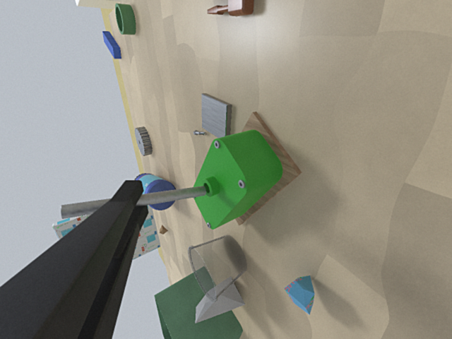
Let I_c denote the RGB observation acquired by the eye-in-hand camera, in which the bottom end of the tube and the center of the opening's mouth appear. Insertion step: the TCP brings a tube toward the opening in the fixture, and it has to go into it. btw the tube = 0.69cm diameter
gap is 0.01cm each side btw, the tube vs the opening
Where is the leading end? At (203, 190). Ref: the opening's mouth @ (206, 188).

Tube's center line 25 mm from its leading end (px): (168, 196)
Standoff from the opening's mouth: 1 mm
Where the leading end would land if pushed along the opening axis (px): (204, 190)
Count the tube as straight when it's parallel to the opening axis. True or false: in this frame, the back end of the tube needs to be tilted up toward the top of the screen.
False
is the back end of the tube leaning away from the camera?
no
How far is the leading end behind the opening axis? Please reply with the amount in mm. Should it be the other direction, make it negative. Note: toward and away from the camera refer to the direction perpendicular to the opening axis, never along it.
4
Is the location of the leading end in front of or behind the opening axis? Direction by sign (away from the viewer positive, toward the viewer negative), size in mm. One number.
4
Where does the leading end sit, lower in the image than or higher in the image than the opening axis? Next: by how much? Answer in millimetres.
1 mm lower
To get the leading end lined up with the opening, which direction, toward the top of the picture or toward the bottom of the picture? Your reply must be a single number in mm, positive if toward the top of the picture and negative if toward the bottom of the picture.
1
